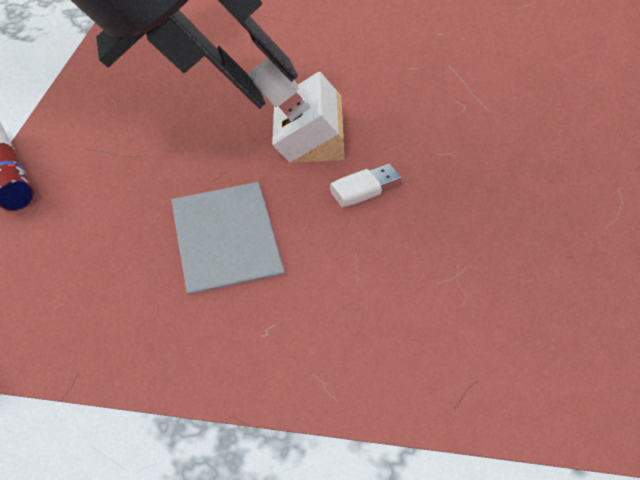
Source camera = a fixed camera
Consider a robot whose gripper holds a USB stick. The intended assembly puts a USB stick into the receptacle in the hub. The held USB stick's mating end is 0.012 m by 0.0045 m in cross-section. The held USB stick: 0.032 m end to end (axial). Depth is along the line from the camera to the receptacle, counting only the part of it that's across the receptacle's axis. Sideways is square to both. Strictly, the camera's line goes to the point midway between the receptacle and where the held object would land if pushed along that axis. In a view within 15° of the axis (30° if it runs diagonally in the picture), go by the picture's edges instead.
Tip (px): (300, 112)
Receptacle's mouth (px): (291, 118)
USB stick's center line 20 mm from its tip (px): (276, 85)
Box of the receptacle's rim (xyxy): [281, 109, 301, 127]
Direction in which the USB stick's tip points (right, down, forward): [0.55, 0.56, 0.62]

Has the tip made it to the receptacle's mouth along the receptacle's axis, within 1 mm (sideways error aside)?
Yes
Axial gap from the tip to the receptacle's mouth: 0.4 mm
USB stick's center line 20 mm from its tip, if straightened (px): (275, 85)

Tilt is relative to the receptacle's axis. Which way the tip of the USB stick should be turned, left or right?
It should be turned to the right.

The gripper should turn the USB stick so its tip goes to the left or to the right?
So the tip goes to the right.

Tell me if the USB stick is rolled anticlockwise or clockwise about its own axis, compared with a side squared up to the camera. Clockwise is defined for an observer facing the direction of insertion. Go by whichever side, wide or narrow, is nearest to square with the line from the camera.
Clockwise

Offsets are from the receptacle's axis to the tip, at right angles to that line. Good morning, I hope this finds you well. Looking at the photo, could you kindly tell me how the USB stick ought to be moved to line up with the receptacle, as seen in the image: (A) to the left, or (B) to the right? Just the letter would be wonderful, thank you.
A

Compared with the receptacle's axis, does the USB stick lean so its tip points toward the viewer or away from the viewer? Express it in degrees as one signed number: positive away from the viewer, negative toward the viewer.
+2

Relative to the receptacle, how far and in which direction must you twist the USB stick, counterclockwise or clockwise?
Twist it 14° clockwise.

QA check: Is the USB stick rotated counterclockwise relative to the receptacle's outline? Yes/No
Yes
